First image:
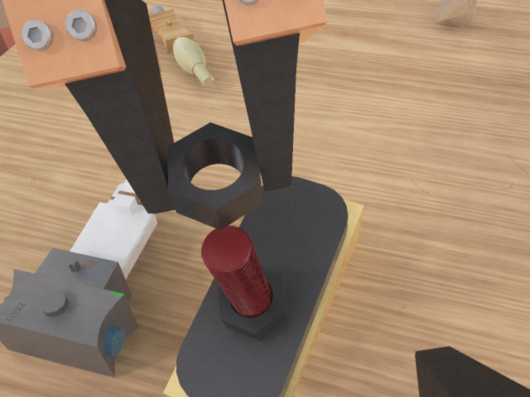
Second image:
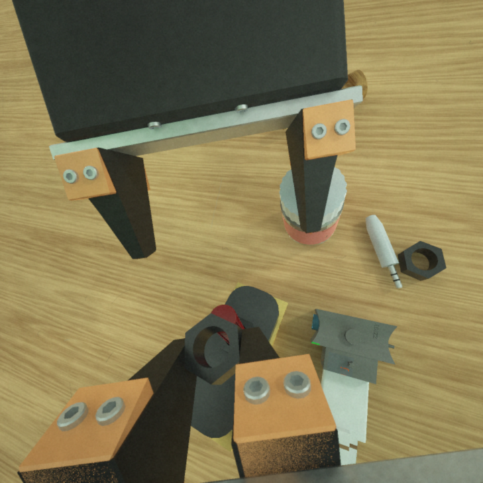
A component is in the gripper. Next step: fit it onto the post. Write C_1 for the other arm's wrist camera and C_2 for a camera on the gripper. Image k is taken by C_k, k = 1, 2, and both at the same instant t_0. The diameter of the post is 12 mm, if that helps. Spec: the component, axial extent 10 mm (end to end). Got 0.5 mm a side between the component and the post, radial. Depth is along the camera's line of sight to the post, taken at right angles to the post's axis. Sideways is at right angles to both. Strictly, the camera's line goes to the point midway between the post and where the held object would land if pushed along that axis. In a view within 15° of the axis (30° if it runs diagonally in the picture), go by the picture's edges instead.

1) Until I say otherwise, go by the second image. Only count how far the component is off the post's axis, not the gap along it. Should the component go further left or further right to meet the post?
left

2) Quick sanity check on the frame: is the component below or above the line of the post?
Below

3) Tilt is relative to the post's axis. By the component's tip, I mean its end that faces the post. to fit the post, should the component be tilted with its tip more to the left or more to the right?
left

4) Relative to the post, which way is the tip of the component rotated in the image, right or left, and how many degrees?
Right, 7 degrees

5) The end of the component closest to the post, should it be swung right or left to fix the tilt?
It should be swung left.
